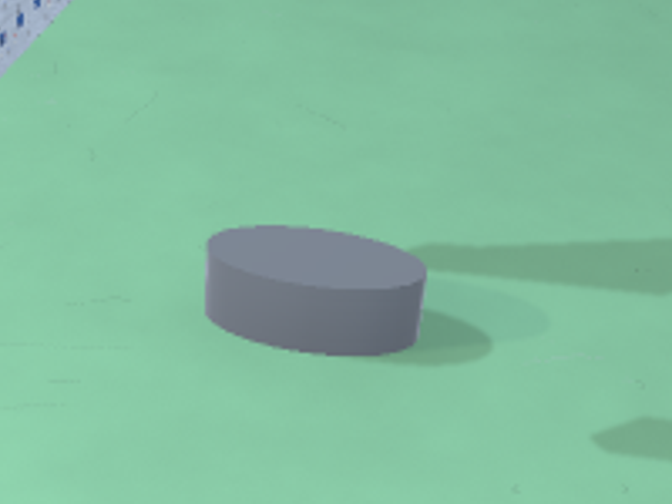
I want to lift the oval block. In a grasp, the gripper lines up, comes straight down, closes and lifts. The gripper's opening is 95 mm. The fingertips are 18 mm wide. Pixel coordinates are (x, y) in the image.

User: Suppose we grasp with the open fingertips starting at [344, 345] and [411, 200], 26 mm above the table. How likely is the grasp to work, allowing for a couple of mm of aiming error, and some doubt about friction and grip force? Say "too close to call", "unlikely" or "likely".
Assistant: too close to call
